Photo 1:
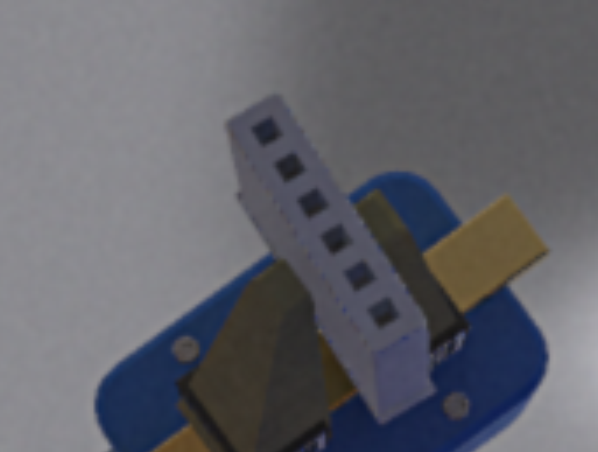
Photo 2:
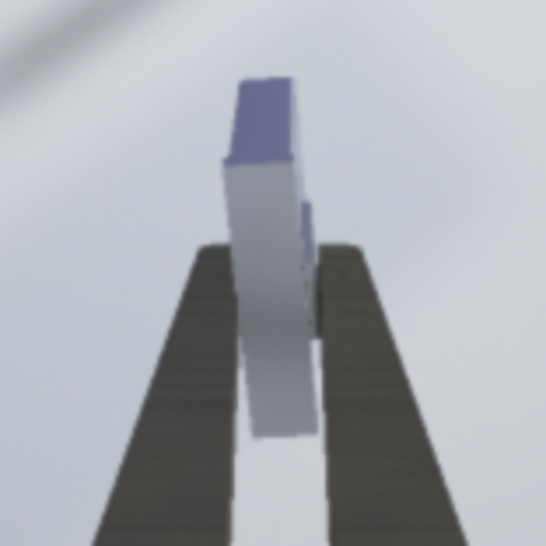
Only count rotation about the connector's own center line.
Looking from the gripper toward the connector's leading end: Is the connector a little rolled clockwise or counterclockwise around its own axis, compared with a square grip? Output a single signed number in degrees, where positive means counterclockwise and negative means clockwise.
5

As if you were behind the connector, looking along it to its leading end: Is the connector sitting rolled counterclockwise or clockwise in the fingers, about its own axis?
Counterclockwise
